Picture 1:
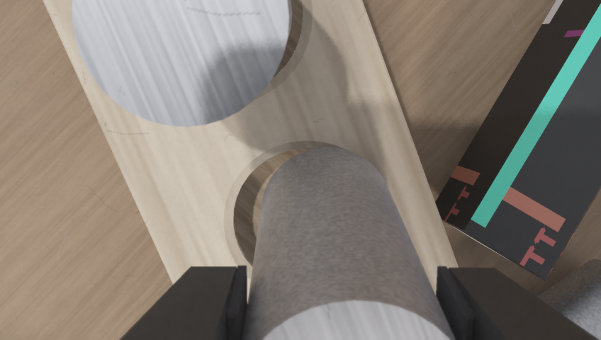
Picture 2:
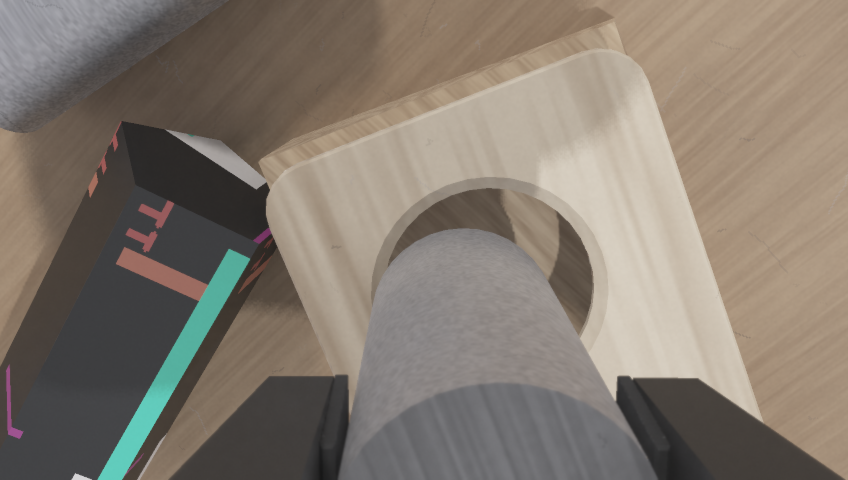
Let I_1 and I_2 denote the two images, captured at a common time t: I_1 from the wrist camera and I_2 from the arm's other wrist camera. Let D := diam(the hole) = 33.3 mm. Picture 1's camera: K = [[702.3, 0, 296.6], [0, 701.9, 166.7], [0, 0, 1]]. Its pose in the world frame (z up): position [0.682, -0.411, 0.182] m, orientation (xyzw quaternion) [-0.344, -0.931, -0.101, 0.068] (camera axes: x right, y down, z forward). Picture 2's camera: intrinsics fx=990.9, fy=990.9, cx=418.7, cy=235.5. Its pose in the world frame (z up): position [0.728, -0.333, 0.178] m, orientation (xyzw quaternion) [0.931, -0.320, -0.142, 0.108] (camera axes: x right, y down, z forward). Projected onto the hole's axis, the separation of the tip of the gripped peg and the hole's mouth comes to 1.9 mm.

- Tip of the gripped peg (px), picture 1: x=326, y=210
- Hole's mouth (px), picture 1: x=307, y=222
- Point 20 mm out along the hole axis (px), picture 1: x=308, y=253
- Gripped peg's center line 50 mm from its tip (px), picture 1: x=341, y=318
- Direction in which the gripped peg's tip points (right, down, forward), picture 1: [0.00, -0.26, 0.96]
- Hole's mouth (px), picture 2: x=489, y=294
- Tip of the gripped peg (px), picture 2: x=463, y=318
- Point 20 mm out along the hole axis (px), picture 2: x=499, y=334
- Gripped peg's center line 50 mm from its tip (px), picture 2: x=482, y=440
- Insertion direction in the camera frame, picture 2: [0.00, -0.22, 0.98]
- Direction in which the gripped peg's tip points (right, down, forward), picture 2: [0.00, -0.18, 0.98]
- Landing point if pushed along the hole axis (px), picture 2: x=462, y=314
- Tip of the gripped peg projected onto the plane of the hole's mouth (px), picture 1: x=326, y=208

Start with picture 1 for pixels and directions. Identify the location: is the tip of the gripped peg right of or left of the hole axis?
Right

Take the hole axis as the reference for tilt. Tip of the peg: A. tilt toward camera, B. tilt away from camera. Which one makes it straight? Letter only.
B

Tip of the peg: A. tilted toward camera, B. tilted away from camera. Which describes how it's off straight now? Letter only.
A

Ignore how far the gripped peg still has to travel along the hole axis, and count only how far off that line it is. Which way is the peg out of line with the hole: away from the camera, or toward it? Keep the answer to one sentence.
It is out of line toward the camera.

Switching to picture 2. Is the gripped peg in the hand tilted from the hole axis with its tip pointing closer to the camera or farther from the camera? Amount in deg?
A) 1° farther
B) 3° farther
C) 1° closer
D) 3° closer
B

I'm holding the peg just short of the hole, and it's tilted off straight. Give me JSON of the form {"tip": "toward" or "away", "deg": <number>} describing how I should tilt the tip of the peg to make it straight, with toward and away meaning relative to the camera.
{"tip": "toward", "deg": 3}
